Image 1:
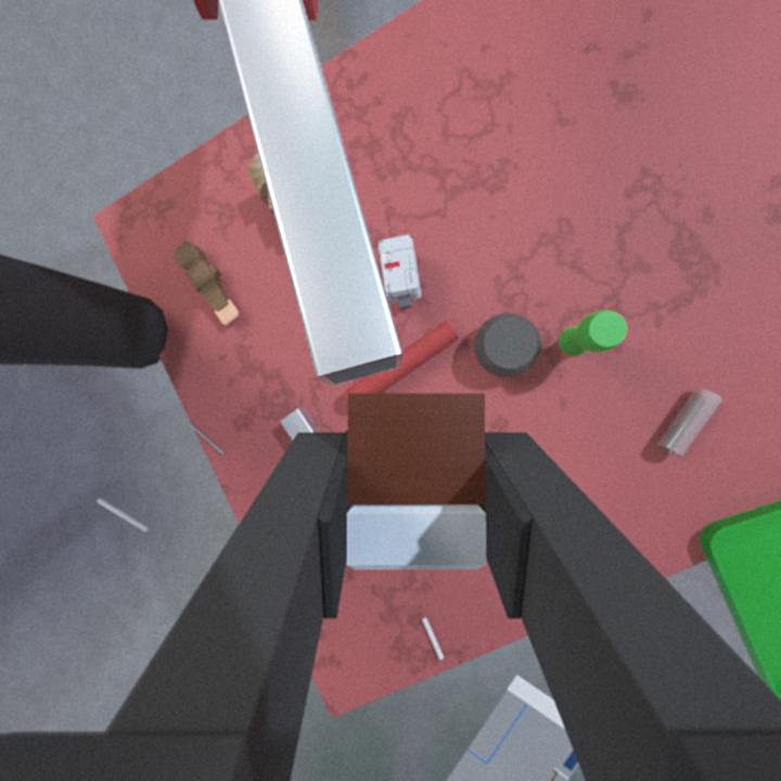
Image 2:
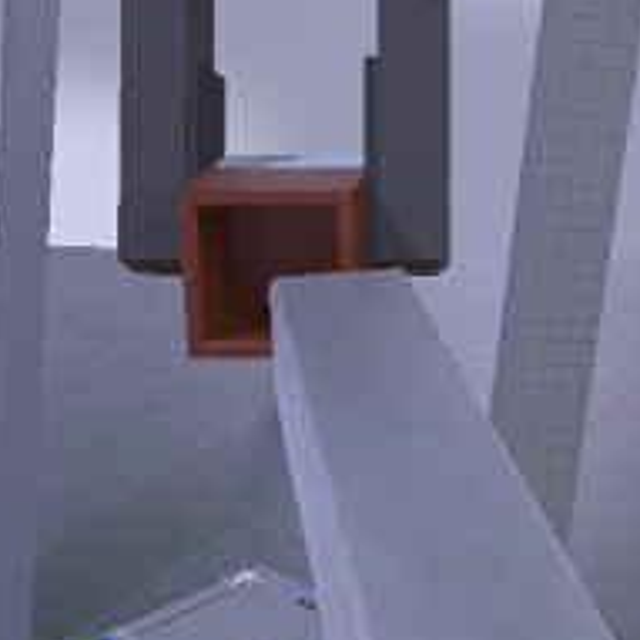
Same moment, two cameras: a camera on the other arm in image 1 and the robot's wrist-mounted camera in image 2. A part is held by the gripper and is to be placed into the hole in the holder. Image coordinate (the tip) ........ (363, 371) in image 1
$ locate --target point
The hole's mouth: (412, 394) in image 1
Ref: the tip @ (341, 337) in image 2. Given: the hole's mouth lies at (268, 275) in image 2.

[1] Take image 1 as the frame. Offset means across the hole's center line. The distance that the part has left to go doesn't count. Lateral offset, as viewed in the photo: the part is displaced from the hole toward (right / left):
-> Left

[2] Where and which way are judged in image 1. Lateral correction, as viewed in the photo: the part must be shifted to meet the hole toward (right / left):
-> Right

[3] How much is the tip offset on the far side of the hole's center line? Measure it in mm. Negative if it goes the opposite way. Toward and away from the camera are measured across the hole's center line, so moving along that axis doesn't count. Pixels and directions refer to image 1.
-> 8.0

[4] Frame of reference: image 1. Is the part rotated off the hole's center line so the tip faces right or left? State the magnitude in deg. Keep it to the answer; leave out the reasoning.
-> 15° right

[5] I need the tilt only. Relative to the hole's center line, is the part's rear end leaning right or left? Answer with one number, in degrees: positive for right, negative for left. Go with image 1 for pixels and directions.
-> -15

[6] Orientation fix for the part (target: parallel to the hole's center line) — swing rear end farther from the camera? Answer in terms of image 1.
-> No
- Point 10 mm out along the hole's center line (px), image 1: (412, 349)
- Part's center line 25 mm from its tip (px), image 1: (337, 276)
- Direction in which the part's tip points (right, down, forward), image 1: [0.27, 0.96, -0.10]
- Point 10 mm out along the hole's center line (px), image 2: (254, 293)
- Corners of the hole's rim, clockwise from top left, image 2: (194, 207), (335, 207), (340, 342), (203, 342)
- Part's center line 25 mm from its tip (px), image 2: (366, 404)
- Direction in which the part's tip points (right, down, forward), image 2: [-0.27, -0.30, 0.91]
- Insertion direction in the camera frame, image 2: [0.00, -0.25, 0.97]
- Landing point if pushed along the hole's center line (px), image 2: (347, 326)
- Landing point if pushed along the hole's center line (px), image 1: (363, 395)

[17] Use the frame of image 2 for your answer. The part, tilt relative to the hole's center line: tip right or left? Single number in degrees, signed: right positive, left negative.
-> -16

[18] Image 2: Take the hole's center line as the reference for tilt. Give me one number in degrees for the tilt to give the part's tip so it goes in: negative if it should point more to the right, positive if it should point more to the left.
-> -16°
